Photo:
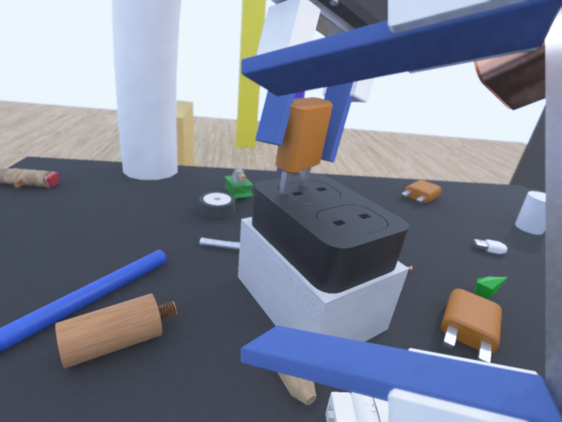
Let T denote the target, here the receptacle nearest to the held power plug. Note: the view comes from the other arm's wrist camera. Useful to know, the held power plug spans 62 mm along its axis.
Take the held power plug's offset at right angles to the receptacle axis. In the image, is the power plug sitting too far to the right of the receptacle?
No
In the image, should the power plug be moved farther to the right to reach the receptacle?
Yes
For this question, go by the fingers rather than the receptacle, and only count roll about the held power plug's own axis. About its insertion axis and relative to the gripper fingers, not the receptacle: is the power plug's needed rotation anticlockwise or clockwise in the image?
clockwise
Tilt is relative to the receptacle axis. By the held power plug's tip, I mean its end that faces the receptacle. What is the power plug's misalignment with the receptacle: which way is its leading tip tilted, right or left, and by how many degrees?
Left, 2 degrees
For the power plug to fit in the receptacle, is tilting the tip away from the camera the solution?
No
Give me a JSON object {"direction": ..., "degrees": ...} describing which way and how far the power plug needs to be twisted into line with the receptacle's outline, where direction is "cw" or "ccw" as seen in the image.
{"direction": "cw", "degrees": 16}
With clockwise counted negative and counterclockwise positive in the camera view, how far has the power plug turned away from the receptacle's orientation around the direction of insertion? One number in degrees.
+16°
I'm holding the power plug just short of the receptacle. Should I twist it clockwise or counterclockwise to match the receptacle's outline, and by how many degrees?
Clockwise, 16 degrees.
